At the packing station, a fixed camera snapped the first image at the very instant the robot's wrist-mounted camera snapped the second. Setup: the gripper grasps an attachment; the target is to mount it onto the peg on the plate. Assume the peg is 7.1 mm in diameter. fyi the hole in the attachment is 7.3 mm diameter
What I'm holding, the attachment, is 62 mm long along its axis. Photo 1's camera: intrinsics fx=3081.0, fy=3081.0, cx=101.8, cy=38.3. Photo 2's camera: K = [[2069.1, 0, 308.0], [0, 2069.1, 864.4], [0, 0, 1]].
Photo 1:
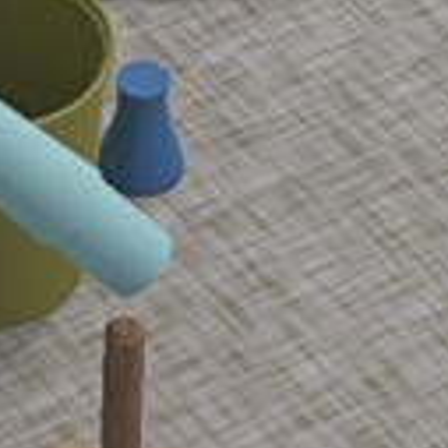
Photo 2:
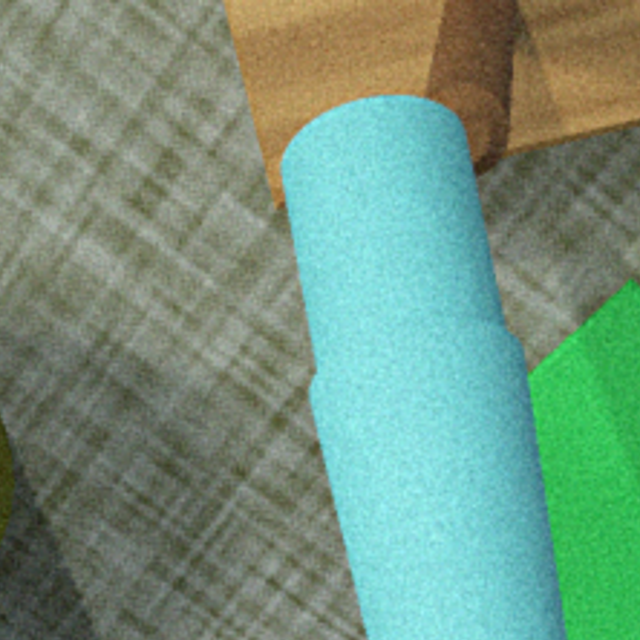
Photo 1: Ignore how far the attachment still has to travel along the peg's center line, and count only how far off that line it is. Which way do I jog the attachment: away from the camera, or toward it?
toward

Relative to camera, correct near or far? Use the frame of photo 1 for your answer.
Near

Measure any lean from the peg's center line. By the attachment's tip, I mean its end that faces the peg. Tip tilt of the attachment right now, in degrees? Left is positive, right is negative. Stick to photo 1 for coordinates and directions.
-45°

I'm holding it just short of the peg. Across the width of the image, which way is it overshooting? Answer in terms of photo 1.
To the right.
